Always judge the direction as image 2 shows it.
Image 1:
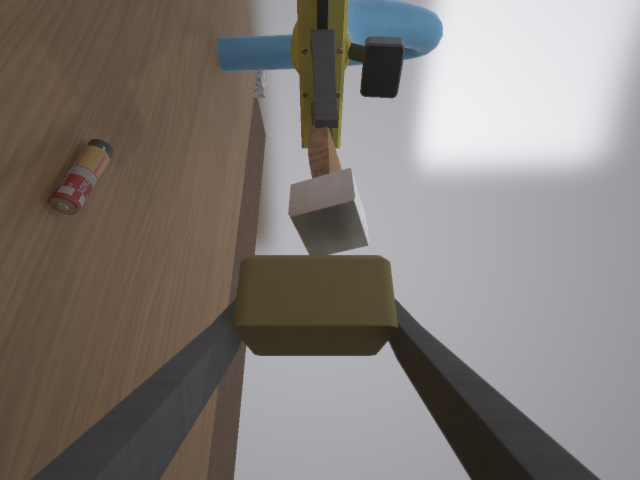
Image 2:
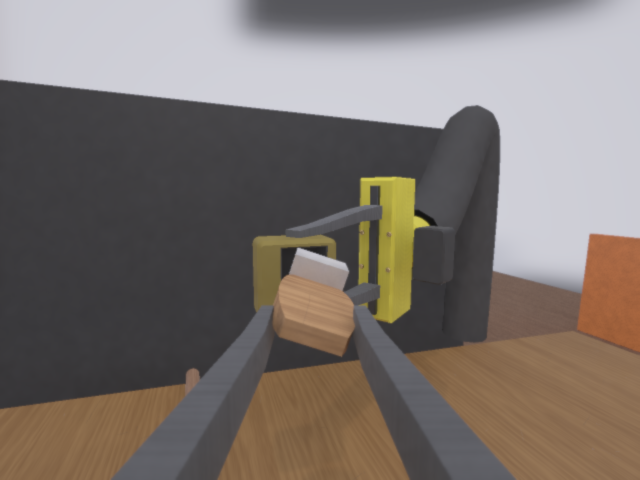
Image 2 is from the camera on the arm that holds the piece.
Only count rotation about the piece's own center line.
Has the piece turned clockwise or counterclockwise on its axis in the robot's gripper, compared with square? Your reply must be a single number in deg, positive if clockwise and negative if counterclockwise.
18
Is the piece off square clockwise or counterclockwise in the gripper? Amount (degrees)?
clockwise, 18°
